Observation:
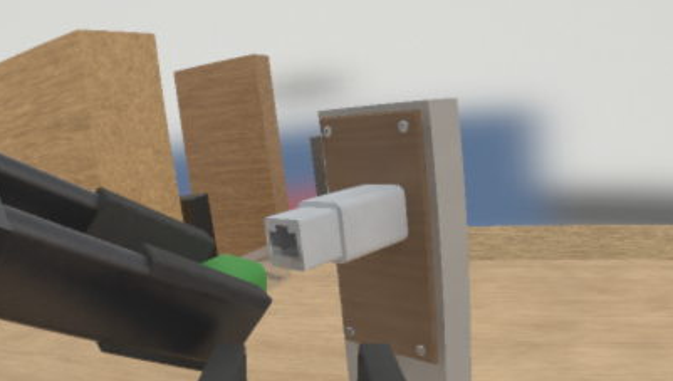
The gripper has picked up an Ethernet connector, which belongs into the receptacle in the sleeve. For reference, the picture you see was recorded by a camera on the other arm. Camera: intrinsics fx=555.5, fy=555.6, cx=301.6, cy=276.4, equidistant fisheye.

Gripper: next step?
Swing the Ethernet connector's tail end 3° toward the top of the picture and 12° further from the camera, pivoting on its leading end. Roll it 10° anticlockwise, as seen from its tail end. Move the Ethernet connector 0.5 cm toward the top of the picture and 0.1 cm nearer to the camera. Then push it straight in.
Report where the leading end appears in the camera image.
(276, 263)
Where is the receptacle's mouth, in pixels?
(283, 244)
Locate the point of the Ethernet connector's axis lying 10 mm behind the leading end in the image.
(255, 273)
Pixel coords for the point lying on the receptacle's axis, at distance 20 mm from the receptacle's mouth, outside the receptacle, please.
(230, 261)
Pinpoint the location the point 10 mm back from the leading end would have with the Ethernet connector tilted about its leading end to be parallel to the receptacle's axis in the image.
(250, 273)
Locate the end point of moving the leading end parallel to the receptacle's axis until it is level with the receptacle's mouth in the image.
(286, 260)
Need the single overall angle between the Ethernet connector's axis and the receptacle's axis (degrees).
12°
